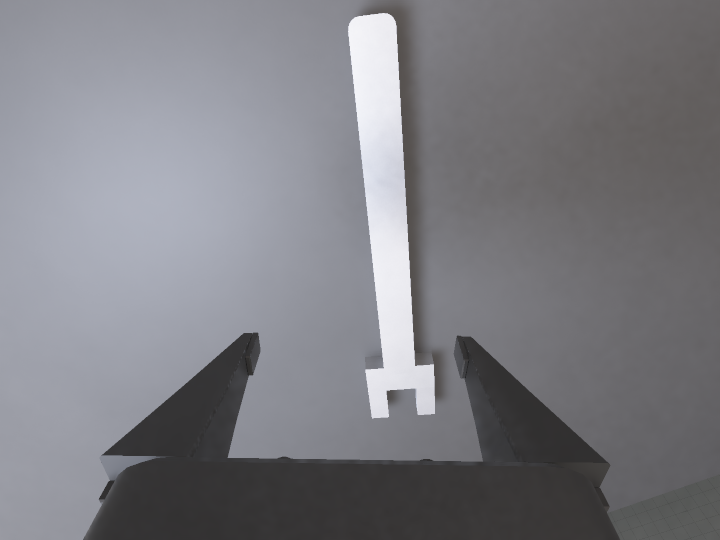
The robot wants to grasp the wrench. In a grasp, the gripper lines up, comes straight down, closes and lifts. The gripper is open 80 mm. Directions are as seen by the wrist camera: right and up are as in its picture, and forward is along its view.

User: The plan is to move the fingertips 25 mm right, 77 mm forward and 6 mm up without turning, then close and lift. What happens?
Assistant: The fingers miss it, and close on air.

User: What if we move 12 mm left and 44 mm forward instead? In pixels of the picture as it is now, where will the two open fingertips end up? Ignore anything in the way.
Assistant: (256, 326) and (411, 329)

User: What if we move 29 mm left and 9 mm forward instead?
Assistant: (196, 337) and (381, 340)

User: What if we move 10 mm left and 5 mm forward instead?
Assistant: (237, 339) and (427, 342)

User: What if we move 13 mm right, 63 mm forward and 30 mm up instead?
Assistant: (309, 269) and (451, 271)
